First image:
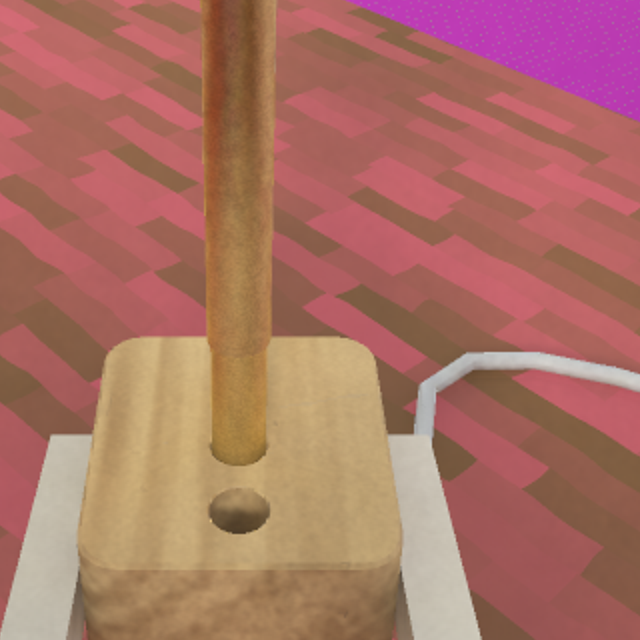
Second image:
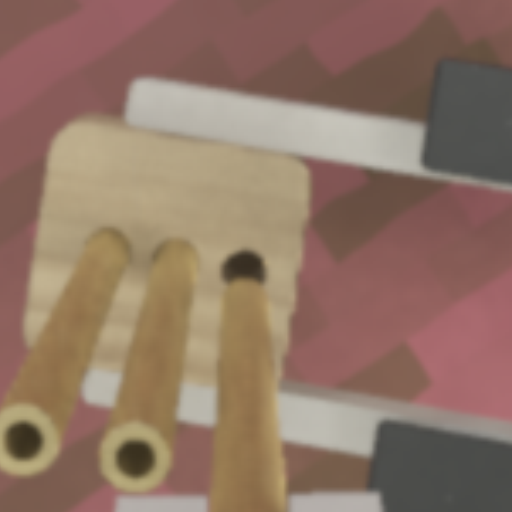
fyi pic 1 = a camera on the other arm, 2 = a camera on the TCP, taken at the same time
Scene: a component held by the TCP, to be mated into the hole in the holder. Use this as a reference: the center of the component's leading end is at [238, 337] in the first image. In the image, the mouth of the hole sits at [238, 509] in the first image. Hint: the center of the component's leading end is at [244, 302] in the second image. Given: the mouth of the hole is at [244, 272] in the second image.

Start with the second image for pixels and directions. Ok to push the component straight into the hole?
Yes. It's lined up and straight, so push it straight in.
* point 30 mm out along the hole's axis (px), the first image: [238, 301]
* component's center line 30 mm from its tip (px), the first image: [238, 76]
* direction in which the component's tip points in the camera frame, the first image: [0.00, 0.86, 0.51]
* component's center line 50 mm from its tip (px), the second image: [246, 383]
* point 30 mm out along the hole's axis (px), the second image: [244, 308]
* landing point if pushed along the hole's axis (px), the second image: [244, 272]
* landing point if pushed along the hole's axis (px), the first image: [238, 509]
